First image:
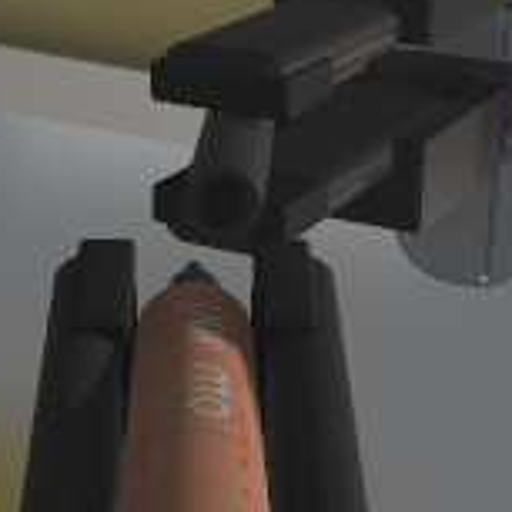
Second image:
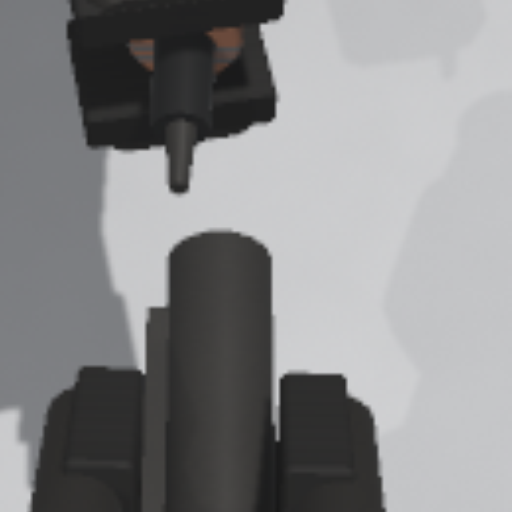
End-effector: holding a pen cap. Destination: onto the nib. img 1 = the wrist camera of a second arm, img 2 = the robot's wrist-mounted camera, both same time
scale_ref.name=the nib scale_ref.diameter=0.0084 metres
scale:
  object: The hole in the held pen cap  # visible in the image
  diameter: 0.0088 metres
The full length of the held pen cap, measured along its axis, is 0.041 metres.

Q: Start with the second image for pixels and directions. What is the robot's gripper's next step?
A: Tilt the pen cap's tail end 5 deg further from the camera, pivoting on its leading end. Shift the pen cap 5.4 mm to the left and 4.3 mm further from the camera. Then push it straight on.
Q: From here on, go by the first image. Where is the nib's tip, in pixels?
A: (194, 268)
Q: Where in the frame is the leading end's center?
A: (221, 203)
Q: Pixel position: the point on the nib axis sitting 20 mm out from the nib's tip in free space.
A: (194, 221)
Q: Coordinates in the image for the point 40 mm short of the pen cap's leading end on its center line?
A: (238, 125)
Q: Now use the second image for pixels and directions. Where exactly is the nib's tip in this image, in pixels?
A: (178, 188)
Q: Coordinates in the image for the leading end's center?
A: (219, 260)
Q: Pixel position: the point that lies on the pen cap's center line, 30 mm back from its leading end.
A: (218, 480)
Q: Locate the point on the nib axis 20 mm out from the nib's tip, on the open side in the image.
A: (172, 327)
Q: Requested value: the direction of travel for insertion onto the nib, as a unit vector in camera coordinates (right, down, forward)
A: [0.03, -0.88, 0.48]
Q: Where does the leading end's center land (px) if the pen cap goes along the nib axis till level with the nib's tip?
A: (222, 171)
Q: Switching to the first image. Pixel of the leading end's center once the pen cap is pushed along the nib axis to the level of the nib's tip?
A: (223, 233)
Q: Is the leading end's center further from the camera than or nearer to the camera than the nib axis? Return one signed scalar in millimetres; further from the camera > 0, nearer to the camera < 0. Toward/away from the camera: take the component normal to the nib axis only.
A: -5.3
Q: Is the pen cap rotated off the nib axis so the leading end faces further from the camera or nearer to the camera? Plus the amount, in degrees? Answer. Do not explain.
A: Further, 1 deg
